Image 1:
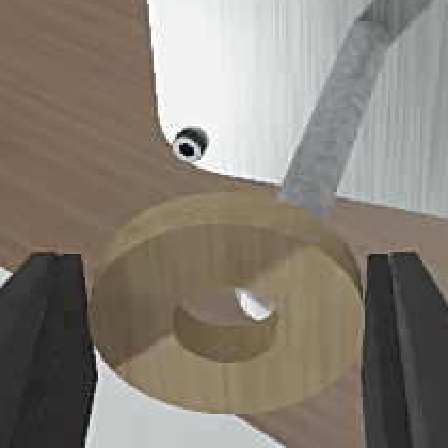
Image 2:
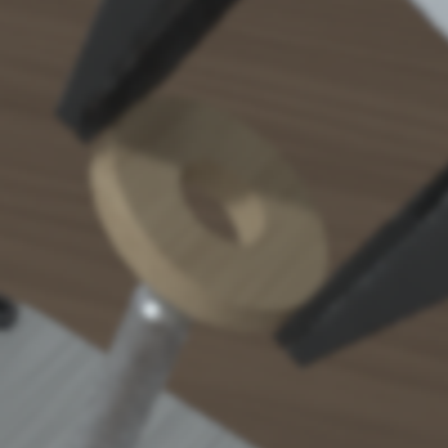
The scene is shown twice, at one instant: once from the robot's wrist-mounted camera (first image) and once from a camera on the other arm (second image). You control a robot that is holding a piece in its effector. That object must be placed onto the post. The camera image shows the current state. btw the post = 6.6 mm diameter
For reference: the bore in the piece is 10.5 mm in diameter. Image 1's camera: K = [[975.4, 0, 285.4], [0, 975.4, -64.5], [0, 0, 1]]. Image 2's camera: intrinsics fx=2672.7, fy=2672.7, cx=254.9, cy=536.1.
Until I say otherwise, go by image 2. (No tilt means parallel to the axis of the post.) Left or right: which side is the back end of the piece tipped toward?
Right
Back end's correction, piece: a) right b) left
b
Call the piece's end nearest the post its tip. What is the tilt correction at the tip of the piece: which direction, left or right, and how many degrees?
Right, 16°
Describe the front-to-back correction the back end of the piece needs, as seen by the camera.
Leaning away from the camera
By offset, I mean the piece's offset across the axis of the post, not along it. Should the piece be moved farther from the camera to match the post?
No
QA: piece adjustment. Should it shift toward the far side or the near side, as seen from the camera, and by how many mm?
Near side, 7 mm
